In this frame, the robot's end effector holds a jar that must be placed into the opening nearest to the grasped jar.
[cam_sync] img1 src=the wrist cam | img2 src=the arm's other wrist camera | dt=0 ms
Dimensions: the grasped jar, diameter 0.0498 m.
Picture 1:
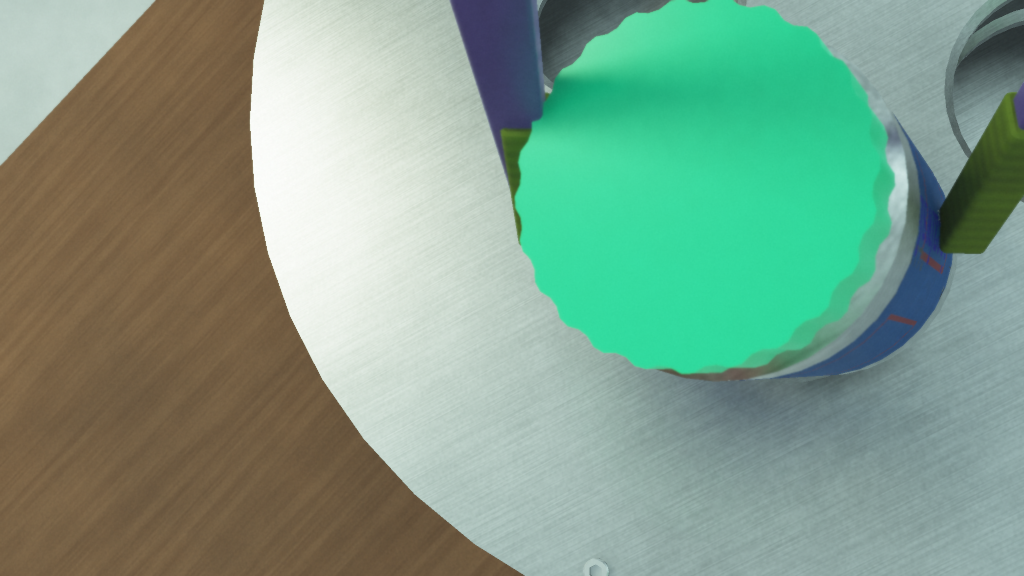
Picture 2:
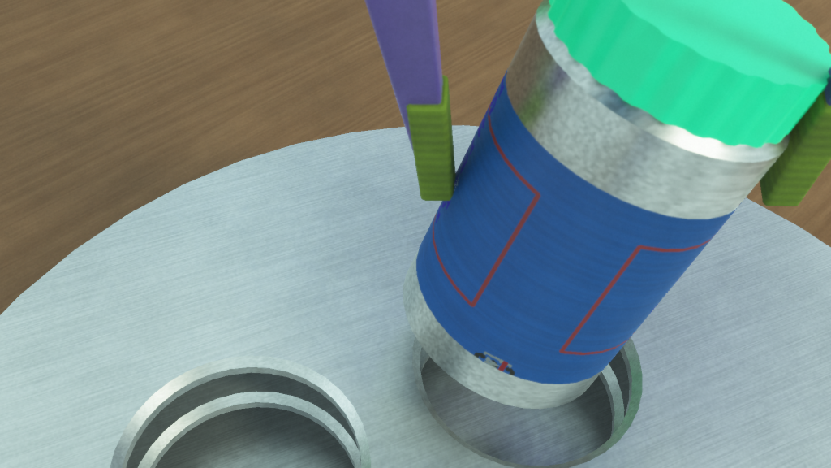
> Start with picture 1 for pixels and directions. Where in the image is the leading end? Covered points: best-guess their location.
(823, 251)

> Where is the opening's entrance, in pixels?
(779, 252)

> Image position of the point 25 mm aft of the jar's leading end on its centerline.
(795, 237)

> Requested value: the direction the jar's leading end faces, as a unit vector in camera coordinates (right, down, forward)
[0.48, 0.06, 0.88]

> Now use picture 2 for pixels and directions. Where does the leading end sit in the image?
(500, 322)

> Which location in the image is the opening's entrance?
(527, 360)

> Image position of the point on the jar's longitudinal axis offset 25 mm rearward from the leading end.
(546, 250)

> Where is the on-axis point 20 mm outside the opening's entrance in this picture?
(541, 314)

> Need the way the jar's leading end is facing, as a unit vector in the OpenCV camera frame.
[-0.33, 0.69, 0.64]

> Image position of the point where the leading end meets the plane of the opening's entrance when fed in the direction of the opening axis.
(493, 348)

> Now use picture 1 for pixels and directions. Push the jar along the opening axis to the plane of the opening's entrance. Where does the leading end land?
(819, 264)

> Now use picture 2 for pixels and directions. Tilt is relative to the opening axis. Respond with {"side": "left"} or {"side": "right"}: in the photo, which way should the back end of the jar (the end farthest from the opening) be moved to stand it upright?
{"side": "left"}

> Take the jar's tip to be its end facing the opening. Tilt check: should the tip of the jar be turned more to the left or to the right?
right

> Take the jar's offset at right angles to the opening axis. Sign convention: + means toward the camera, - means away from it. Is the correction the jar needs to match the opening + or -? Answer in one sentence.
The correction is +.

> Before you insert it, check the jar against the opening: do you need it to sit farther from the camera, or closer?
Closer

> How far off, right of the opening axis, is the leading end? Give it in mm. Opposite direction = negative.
-9

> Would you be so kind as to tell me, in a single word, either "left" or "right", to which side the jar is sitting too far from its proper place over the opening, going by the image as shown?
left

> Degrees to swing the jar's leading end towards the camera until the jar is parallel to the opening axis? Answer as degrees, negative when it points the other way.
-11
